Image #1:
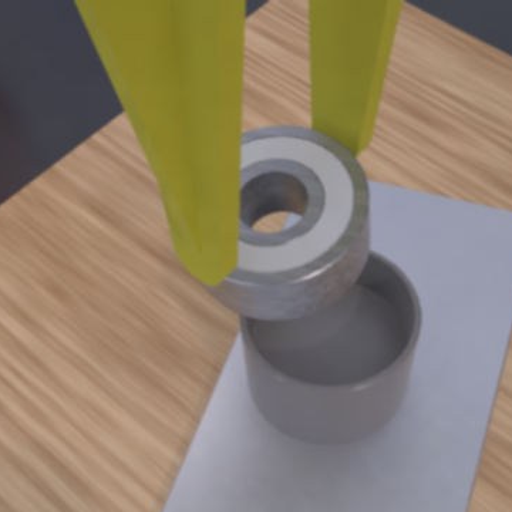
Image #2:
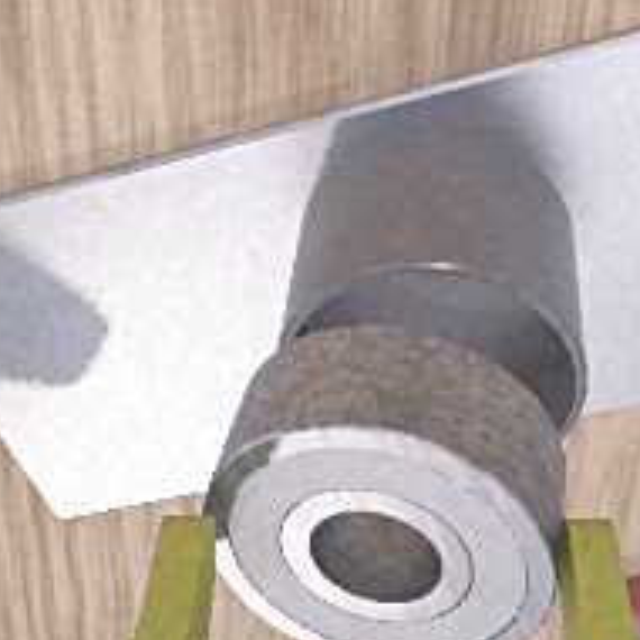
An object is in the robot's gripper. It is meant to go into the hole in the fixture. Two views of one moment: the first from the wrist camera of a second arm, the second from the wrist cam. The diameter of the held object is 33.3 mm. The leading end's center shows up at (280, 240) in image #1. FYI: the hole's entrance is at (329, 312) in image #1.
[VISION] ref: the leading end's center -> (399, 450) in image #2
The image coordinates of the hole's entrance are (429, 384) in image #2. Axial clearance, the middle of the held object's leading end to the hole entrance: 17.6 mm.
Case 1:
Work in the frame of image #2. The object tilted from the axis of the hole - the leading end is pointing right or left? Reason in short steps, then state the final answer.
Leading end at (399, 450)
10 mm back along its center line: (379, 539)
If it were straight, that would be at (392, 541)
The difference has a component of 14.1 px left
At about 10.8 px/mm, that's 14.1 / 10.8 = 1.3 mm
Its tail end leans asin(1.3 / 10) = 7° that way, so its leading end points right
So: Right

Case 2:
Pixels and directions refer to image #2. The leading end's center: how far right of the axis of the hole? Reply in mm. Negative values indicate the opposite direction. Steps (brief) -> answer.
Leading end at (399, 450), hole at (429, 384)
Gap along the axis ≈ 17.6 mm
Pushed straight in, it lands at (408, 319)
Its miss has a component of 25.0 px left
Scale that way ≈ 8.73 px/mm
Offset = 25.0 / 8.73 = 2.9 mm
So: -2.9

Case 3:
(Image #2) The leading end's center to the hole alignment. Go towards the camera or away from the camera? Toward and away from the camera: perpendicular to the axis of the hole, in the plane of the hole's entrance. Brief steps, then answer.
Image #2: leading end at (399, 450), hole at (429, 384)
Image #1: leading end at (280, 240), hole at (329, 312)
Let g be the gap along the axis, d the offset away from image #2's camera, and s the offset to the right in image #2
s ≈ -2.9 mm
In image #2 it looks 6.4 mm out along the axis: 0.74 g + 0.67 d + 0.01 s = 6.4
In image #1 it looks 13.0 mm out along the axis: 0.57 g - 0.5 d + 0.66 s = 13.0
Solving: g = 17.6 mm, d = -9.8 mm
So: Away

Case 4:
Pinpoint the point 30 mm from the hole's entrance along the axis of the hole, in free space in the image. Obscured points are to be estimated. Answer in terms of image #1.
(333, 211)

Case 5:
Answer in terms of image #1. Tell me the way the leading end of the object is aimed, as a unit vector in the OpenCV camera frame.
[0.14, 0.37, 0.92]

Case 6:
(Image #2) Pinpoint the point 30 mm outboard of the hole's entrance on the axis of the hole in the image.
(418, 635)

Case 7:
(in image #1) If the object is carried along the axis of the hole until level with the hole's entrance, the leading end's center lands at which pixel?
(283, 296)
